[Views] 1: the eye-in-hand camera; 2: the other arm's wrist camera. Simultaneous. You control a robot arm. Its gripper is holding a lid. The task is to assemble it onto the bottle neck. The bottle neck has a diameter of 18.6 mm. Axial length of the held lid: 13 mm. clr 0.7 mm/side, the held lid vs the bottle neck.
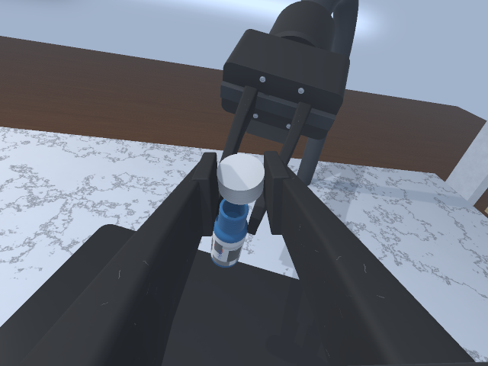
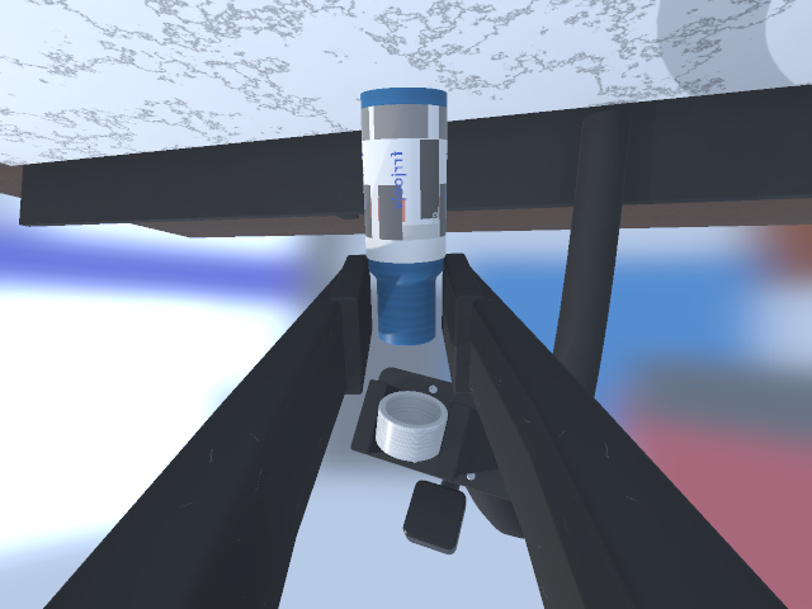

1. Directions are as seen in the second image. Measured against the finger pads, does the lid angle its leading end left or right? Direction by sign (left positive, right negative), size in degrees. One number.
0
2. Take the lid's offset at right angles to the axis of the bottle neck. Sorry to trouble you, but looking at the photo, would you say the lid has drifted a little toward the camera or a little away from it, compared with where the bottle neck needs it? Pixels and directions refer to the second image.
away
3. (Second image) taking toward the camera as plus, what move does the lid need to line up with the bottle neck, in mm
+3.7 mm
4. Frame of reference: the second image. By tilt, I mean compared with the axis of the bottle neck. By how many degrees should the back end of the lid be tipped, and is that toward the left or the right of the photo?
7°, toward the right.
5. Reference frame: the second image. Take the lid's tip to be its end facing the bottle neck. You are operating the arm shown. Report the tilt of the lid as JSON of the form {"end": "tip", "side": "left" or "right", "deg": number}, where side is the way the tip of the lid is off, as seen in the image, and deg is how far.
{"end": "tip", "side": "right", "deg": 7}
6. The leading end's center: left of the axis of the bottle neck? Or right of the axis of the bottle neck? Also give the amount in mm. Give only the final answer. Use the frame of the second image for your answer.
right, 1.9 mm
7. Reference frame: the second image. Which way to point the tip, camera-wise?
Away from the camera.
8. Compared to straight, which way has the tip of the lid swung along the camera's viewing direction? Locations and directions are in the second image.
Toward the camera
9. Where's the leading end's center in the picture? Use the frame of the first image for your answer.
(240, 186)
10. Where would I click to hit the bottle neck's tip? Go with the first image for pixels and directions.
(234, 207)
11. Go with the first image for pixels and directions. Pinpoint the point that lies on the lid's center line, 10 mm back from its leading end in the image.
(240, 174)
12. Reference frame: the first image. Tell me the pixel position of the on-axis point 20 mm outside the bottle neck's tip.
(238, 188)
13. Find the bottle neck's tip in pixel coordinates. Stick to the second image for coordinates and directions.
(407, 335)
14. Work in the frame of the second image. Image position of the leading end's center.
(413, 408)
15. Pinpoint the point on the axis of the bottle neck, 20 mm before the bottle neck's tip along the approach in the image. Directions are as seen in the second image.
(407, 391)
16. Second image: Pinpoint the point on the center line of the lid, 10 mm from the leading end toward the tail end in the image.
(410, 432)
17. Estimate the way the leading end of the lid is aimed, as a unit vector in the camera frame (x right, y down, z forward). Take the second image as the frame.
[0.11, -0.94, -0.33]
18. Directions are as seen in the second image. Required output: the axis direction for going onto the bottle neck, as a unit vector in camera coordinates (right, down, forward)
[-0.01, -0.96, -0.28]
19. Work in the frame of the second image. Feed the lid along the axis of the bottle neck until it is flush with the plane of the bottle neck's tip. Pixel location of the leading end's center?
(412, 332)
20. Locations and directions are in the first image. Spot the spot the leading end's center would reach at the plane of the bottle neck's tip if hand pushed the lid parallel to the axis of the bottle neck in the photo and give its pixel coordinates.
(235, 213)
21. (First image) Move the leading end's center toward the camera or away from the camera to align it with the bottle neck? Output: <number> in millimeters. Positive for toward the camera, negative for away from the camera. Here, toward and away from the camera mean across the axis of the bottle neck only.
-3.9
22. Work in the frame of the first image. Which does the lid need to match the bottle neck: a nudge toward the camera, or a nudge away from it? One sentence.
It needs a nudge away from the camera.
